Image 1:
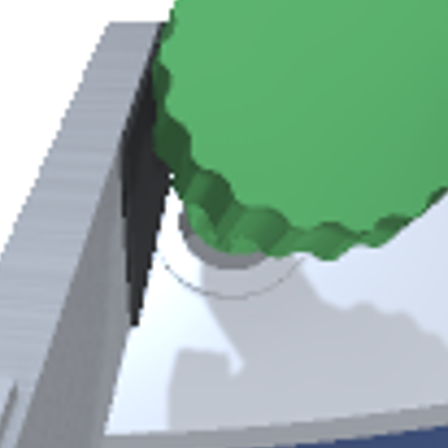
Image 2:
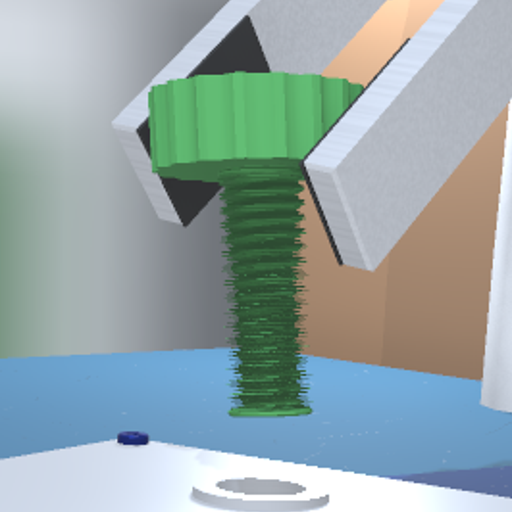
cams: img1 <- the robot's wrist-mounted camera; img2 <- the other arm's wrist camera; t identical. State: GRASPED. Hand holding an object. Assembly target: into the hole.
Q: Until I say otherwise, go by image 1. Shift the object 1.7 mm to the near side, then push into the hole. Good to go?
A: Not yet. That move goes the wrong way. Tilt the object's top 7.2 degrees left, pivoting on its lower end. Move the object 1.7 mm to the far side. Then guide it straight in.
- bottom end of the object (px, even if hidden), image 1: x=235, y=208
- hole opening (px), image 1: x=230, y=222
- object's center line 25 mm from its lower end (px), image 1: x=270, y=159
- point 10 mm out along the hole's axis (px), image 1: x=234, y=204
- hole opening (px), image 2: x=261, y=486
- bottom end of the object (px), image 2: x=270, y=415
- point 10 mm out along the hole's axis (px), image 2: x=264, y=433
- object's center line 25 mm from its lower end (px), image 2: x=265, y=276
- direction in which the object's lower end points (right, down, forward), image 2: [0.02, 0.99, 0.15]
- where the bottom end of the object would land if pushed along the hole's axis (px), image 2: x=267, y=485
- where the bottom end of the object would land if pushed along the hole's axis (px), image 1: x=230, y=231
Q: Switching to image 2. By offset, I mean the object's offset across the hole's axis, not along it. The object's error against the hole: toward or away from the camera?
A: Away
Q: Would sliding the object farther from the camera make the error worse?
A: Yes
